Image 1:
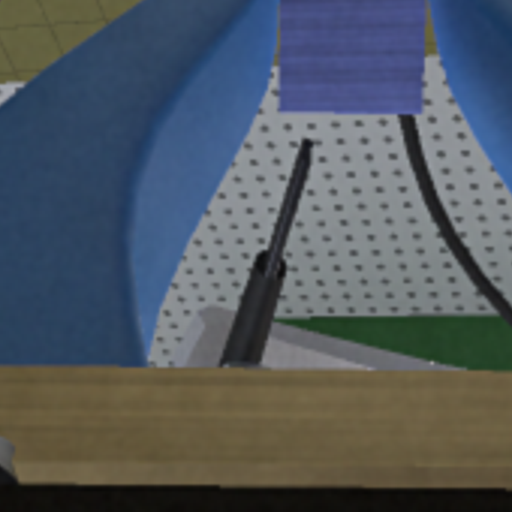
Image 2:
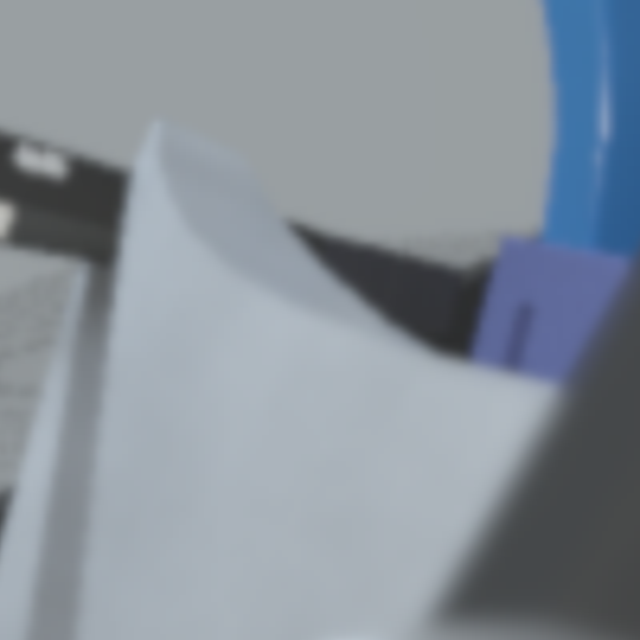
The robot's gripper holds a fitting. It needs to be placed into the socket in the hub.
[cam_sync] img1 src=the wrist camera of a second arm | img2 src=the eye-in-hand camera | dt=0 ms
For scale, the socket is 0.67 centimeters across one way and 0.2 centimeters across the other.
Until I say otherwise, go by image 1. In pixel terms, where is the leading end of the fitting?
(307, 149)
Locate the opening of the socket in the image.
(327, 83)
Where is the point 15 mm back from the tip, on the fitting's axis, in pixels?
(266, 280)
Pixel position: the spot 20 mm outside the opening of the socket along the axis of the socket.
(323, 265)
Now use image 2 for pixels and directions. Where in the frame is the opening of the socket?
(516, 343)
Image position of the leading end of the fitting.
(453, 302)
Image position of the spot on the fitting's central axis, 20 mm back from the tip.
(236, 247)
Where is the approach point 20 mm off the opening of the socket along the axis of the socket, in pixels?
(342, 296)
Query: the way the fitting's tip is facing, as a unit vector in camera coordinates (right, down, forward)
[0.92, 0.24, 0.31]
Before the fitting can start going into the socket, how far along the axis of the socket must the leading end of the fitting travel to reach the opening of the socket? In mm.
6.3 mm
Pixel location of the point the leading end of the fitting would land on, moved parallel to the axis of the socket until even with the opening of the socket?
(505, 317)
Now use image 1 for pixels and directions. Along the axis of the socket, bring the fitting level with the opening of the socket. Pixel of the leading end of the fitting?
(308, 89)
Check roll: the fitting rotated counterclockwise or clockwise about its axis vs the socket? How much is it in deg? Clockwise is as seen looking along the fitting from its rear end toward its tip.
counterclockwise, 0.7 degrees
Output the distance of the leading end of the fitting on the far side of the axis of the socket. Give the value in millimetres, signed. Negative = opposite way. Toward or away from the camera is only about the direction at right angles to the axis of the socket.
-1.9
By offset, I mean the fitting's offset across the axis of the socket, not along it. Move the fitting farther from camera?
Yes
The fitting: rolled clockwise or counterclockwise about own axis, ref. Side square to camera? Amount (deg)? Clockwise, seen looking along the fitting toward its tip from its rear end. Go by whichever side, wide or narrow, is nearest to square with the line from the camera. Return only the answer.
clockwise, 6.0 degrees
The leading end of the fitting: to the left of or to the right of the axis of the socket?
left
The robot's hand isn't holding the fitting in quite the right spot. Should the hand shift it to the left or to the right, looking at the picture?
It should shift it to the right.
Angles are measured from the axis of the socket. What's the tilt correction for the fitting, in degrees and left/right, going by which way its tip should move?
15.6° left
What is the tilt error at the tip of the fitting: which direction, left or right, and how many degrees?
Right, 15.6°
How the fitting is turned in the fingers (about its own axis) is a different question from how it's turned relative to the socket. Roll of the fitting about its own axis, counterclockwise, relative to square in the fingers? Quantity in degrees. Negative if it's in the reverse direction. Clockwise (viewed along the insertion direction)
+21.3
